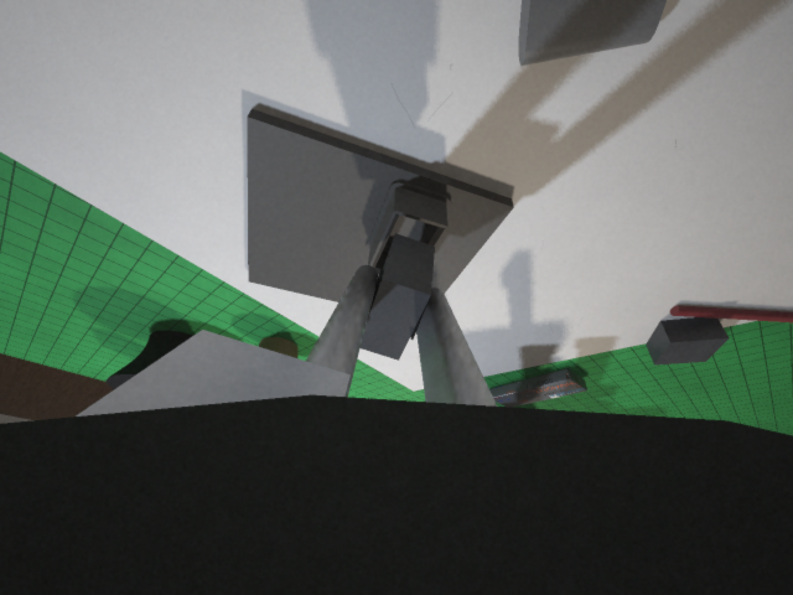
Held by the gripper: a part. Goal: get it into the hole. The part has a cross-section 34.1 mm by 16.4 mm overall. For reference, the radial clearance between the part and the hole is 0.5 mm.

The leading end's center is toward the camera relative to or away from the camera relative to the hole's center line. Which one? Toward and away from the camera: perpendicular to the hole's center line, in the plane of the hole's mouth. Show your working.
Leading end at (401, 273), hole at (404, 251)
Gap along the axis ≈ 13.9 mm
Pushed straight in, it lands at (403, 249)
Its miss has a component of 2.5 px toward the camera
Scale that way ≈ 1.56 px/mm
Offset = 2.5 / 1.56 = 1.6 mm
Answer: Toward
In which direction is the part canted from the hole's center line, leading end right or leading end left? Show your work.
Leading end at (401, 273)
30 mm back along its center line: (391, 321)
If it were straight, that would be at (398, 336)
The difference has a component of 7.4 px left
At about 2.78 px/mm, that's 7.4 / 2.78 = 2.7 mm
Its back end leans asin(2.7 / 30) = 5° that way, so its leading end points right
Answer: Right
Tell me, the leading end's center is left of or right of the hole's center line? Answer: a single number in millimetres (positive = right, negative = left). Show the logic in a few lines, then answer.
Leading end at (401, 273), hole at (404, 251)
Gap along the axis ≈ 13.9 mm
Pushed straight in, it lands at (403, 249)
Its miss has a component of 1.3 px left
Scale that way ≈ 2.25 px/mm
Offset = 1.3 / 2.25 = 0.6 mm
Answer: -0.6
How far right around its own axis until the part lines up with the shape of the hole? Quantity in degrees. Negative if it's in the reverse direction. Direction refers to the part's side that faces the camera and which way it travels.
3
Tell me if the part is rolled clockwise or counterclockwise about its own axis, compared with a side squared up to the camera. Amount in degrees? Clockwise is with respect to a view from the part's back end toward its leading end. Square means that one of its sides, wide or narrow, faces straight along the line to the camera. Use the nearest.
8° clockwise
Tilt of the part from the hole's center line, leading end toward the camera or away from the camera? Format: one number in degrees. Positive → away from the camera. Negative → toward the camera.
16
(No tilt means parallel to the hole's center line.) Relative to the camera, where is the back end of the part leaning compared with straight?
Toward the camera
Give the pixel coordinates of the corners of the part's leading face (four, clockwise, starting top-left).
(395, 233), (435, 246), (407, 308), (372, 297)
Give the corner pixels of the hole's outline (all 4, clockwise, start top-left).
(399, 218), (438, 230), (408, 279), (374, 270)
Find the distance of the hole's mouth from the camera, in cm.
15.5 cm
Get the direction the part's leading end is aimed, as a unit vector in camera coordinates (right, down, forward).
[0.13, -0.61, 0.78]
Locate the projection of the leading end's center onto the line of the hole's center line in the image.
(403, 276)
